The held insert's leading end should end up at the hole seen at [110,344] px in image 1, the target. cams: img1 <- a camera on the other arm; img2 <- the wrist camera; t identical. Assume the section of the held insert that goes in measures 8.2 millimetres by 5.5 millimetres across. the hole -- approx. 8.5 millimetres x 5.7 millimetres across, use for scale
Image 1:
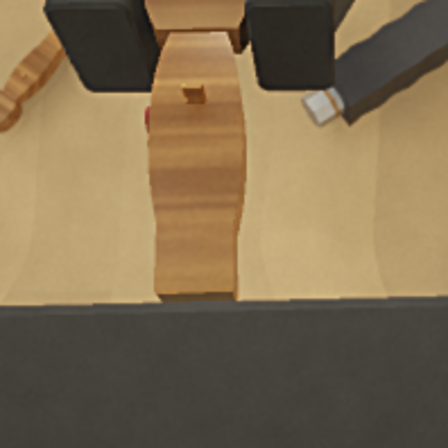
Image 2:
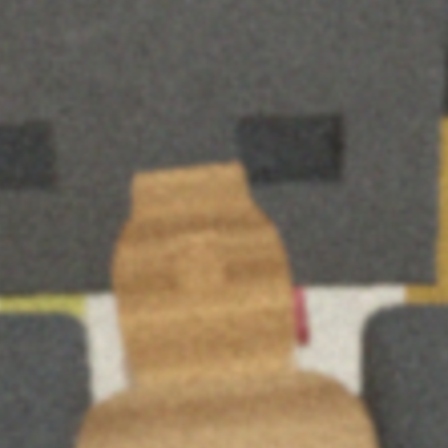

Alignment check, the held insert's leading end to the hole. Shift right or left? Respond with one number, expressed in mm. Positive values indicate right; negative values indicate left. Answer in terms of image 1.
-8.5
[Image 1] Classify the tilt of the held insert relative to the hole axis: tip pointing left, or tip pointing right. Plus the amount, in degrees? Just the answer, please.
Right, 2.0 deg
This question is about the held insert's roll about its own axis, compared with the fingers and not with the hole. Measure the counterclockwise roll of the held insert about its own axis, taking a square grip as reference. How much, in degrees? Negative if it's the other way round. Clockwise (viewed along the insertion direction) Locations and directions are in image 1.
+4.1
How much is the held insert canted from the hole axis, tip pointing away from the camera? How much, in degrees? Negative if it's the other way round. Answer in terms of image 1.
-0.7
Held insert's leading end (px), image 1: (197, 298)
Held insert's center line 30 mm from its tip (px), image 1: (200, 60)
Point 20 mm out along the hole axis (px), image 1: (127, 166)
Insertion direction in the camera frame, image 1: [0.02, 0.95, -0.32]
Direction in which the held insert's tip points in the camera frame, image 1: [0.05, 0.94, -0.33]
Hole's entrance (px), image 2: (289, 152)
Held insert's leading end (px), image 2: (190, 200)
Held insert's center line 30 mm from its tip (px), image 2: (214, 398)
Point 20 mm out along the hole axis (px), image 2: (317, 247)
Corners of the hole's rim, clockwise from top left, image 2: (237, 120), (341, 118), (341, 184), (238, 187)
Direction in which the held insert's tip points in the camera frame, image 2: [-0.06, -0.24, 0.97]
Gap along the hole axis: 5.0 mm
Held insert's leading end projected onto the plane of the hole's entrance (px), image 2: (190, 179)
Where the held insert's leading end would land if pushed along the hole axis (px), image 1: (195, 345)
